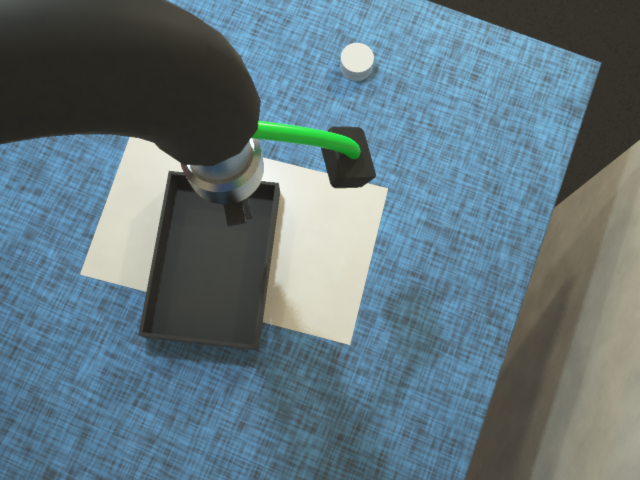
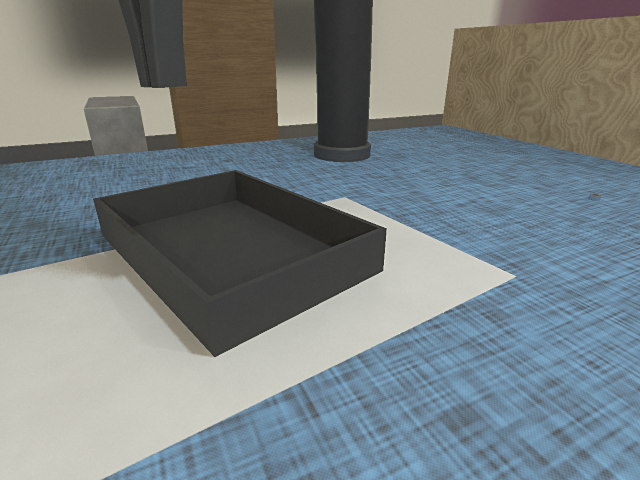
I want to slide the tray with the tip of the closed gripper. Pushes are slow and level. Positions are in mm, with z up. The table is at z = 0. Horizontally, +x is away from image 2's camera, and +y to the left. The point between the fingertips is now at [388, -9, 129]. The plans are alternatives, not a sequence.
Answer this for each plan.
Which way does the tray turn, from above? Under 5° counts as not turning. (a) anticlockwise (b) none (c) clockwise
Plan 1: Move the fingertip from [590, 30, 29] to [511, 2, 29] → b
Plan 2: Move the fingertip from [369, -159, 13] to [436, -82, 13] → a
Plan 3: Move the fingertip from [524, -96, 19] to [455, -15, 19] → a
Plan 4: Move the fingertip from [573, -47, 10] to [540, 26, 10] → a
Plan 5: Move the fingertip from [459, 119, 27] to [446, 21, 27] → c
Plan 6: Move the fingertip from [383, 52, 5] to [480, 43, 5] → c
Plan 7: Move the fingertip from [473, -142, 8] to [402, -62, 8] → c
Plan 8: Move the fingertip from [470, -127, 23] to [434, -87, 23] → c
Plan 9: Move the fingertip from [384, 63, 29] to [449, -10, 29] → c
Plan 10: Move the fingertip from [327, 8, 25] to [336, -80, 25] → a
